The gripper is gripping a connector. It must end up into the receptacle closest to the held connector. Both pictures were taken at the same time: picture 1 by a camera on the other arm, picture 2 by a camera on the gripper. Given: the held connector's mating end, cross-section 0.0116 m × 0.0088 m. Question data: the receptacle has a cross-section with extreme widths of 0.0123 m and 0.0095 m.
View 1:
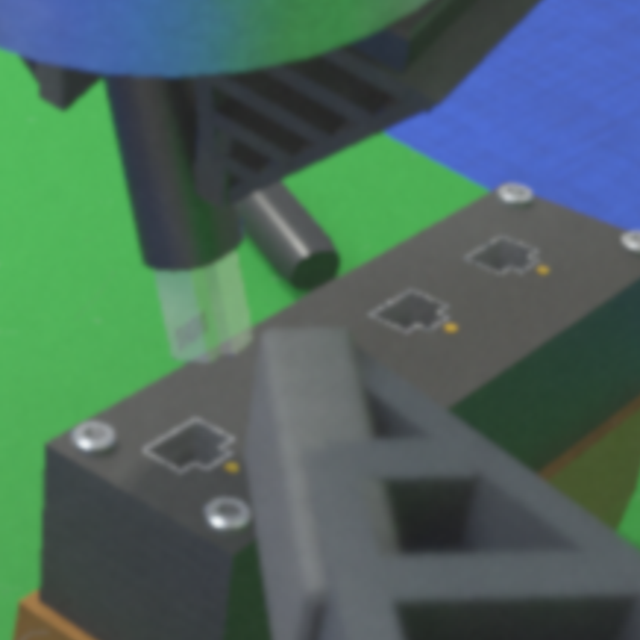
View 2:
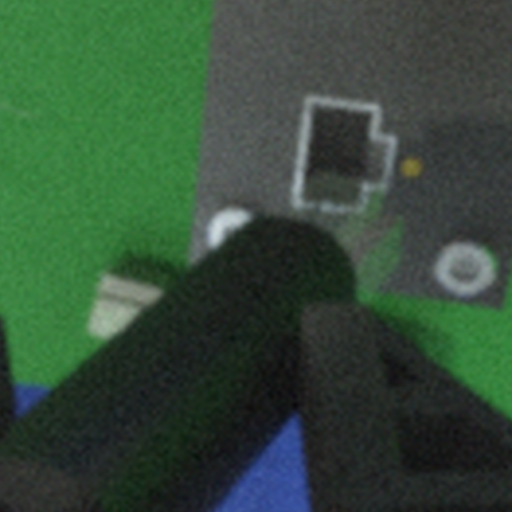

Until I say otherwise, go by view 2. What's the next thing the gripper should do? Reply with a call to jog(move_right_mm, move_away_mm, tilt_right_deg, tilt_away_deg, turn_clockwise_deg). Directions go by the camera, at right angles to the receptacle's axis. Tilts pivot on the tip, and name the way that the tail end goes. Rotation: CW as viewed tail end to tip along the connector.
jog(-2.9, 0.0, 17, -4, 6)
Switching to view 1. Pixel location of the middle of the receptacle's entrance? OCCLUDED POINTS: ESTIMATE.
(188, 444)
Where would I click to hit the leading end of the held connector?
(212, 345)
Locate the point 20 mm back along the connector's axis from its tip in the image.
(187, 221)
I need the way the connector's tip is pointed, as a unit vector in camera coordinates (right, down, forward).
[0.23, 0.91, 0.34]
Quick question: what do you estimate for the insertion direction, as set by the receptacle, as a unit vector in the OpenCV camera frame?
[-0.01, 0.85, 0.52]
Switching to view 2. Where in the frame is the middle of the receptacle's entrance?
(335, 156)
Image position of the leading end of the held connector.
(350, 228)
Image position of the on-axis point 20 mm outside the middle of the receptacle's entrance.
(321, 225)
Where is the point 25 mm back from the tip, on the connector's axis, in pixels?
(244, 338)
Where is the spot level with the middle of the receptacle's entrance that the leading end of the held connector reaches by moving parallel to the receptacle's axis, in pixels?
(361, 160)
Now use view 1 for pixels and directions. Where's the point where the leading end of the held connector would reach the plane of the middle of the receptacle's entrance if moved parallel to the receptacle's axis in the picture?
(202, 452)
